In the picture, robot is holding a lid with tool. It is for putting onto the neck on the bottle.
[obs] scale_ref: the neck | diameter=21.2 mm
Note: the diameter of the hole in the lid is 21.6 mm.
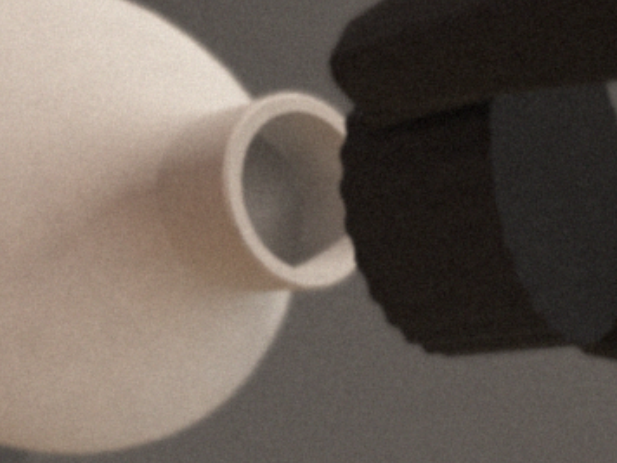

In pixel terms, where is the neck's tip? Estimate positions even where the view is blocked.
x=308, y=192
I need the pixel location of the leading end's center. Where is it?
x=436, y=211
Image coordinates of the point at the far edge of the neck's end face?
x=375, y=184
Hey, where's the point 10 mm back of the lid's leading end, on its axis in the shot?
x=531, y=193
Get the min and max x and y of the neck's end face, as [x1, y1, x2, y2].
[228, 96, 376, 285]
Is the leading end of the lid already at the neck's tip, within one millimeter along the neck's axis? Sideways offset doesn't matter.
No
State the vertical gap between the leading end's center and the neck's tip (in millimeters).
22
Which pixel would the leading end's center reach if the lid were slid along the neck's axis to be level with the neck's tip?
x=288, y=228
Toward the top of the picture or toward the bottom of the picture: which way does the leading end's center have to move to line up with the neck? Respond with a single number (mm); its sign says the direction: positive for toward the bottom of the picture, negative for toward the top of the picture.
-4
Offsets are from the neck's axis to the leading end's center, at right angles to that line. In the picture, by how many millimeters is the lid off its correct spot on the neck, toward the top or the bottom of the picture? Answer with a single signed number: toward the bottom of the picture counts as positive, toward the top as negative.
+4 mm
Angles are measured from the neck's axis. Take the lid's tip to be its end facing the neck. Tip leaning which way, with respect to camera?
Toward the camera.
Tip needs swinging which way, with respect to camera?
Away from the camera.
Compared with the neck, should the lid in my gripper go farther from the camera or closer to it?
It should go farther from the camera.
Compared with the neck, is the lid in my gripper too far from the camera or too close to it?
It's too close to the camera.
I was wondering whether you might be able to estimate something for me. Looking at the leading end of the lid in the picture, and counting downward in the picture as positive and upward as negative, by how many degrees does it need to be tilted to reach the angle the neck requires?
-3°
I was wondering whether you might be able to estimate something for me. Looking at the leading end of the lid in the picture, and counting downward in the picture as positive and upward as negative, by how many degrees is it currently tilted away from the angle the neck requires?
+3°
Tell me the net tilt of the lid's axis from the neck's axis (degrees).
10
